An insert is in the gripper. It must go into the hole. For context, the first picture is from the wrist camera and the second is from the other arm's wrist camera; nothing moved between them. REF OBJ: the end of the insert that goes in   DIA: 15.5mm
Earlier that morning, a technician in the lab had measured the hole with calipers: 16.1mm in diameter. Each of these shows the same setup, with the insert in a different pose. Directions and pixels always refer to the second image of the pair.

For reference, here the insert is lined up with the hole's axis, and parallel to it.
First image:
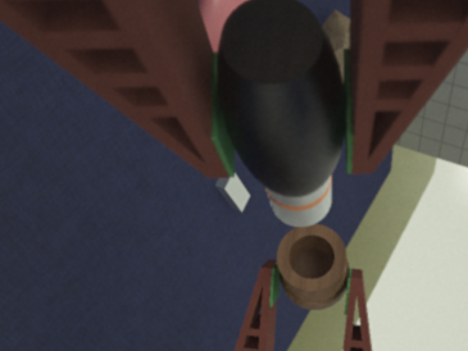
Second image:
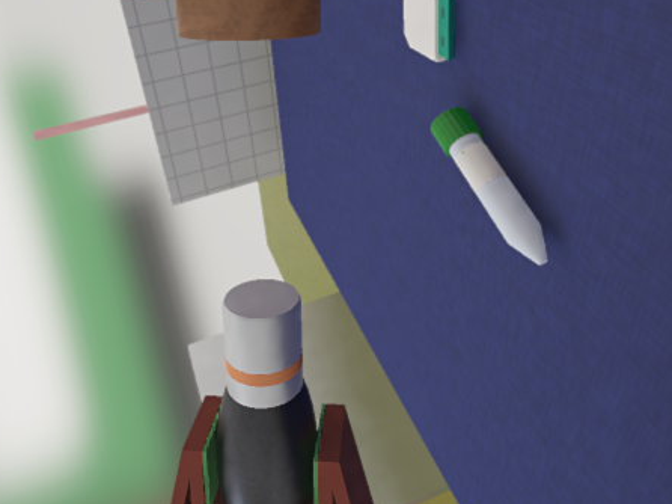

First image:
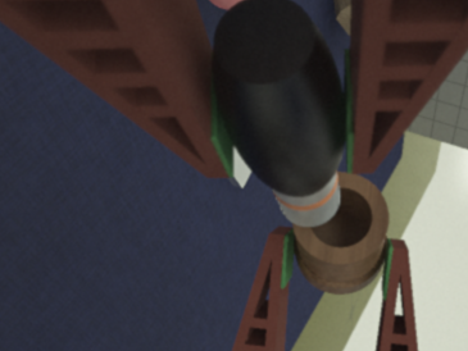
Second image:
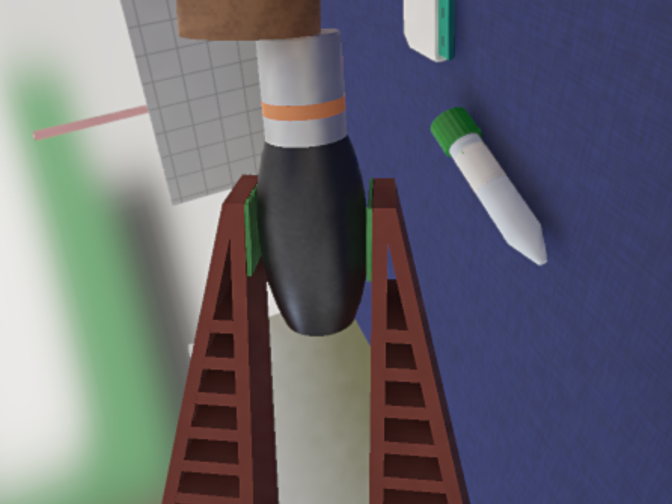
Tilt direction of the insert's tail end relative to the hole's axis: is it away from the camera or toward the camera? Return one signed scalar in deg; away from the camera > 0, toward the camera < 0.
0
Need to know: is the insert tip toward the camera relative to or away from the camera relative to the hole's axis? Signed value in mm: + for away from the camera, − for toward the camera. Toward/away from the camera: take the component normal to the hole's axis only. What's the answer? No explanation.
+3
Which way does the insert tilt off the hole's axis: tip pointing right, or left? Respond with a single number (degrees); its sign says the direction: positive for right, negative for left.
-3
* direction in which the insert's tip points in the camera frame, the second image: [-0.07, -0.96, -0.26]

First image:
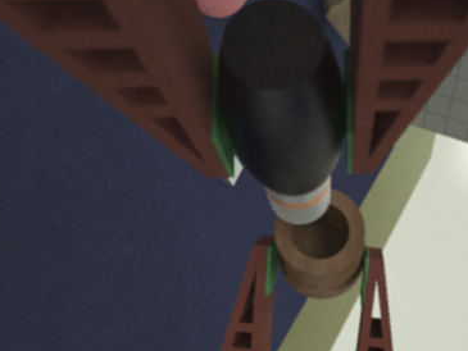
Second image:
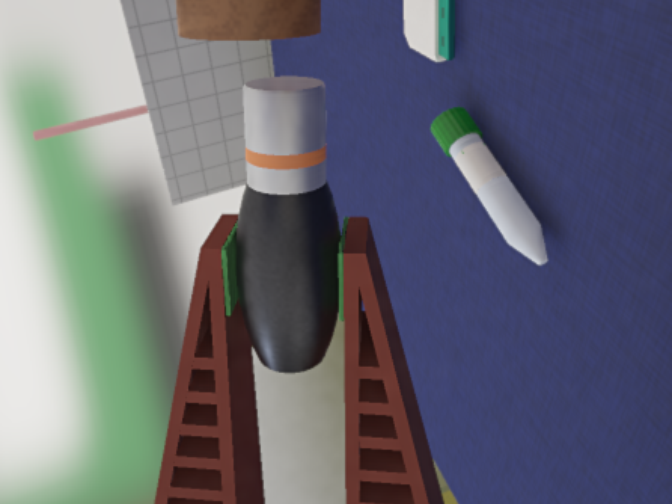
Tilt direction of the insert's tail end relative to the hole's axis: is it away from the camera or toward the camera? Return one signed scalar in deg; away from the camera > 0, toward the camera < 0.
0
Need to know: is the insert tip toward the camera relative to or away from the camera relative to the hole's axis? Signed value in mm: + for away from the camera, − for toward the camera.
+5
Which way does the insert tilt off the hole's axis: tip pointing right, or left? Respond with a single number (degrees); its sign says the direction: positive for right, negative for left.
0
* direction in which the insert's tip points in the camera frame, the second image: [-0.01, -0.97, -0.26]

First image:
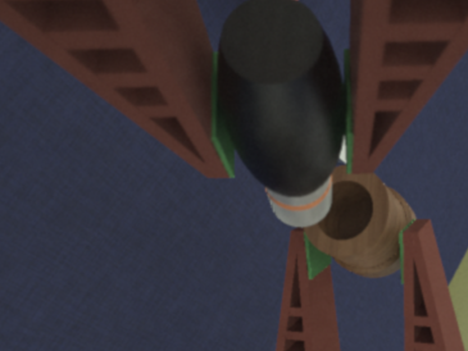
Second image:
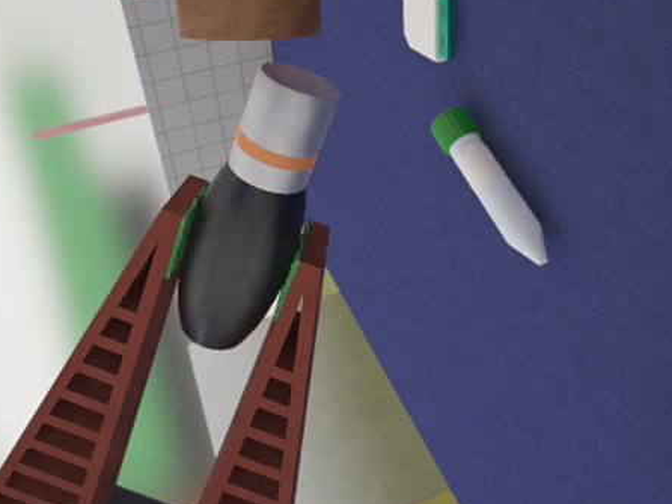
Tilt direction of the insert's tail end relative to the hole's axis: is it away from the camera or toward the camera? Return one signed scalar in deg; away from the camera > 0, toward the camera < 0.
+8
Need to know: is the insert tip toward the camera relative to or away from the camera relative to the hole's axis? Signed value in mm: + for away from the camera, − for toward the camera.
0
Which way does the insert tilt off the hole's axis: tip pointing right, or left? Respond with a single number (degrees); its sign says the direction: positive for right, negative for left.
+20
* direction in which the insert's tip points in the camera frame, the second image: [0.33, -0.88, -0.35]

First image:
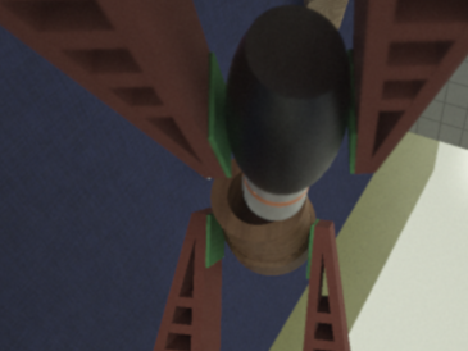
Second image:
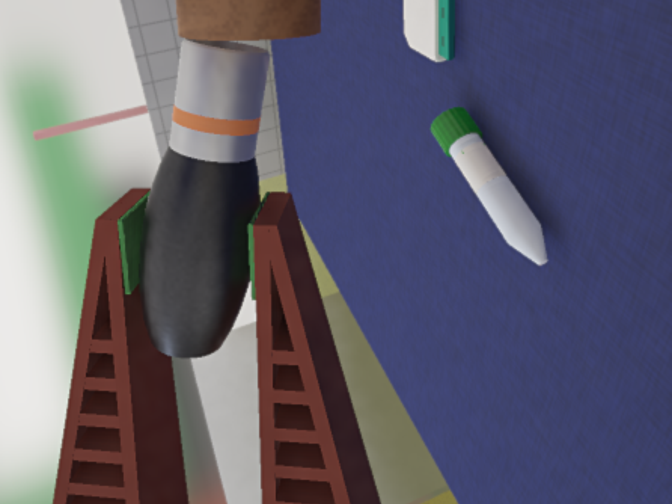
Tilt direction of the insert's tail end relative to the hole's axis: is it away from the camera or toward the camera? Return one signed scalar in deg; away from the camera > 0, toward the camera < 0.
-1
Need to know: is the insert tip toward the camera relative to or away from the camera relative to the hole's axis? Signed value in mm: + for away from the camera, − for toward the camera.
+1
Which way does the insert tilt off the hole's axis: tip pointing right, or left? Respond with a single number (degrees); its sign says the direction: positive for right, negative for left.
+11
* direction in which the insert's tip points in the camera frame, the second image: [0.17, -0.96, -0.21]
